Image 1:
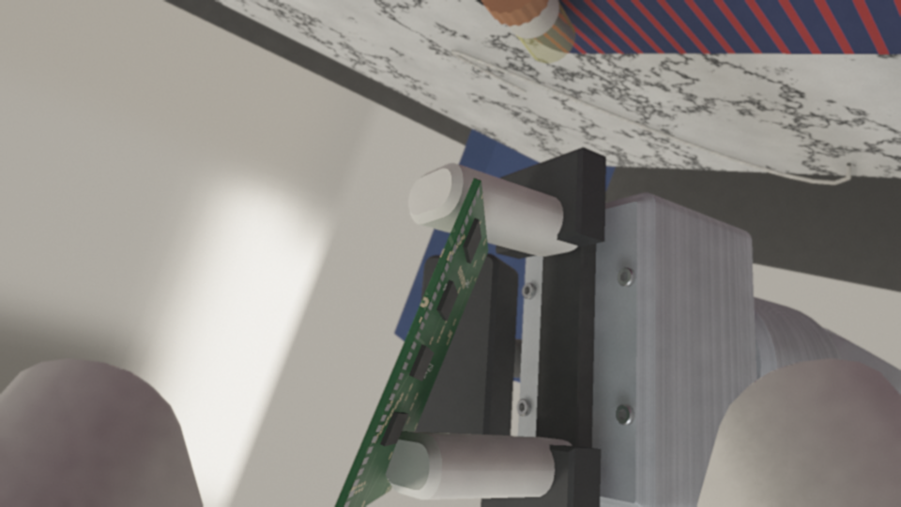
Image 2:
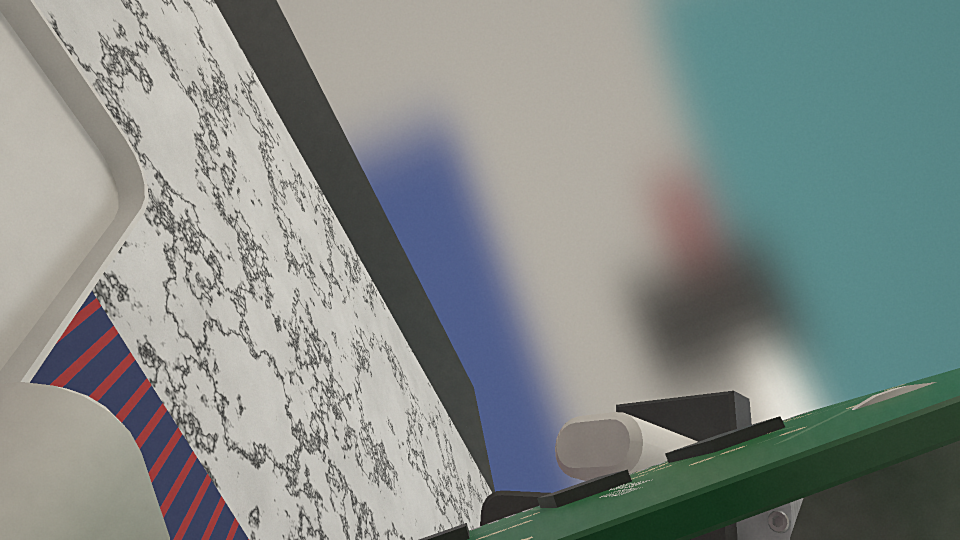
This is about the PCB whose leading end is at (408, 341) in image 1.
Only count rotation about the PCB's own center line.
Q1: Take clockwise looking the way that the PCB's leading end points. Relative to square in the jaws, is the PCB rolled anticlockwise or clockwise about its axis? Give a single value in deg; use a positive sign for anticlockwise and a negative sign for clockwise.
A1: 18
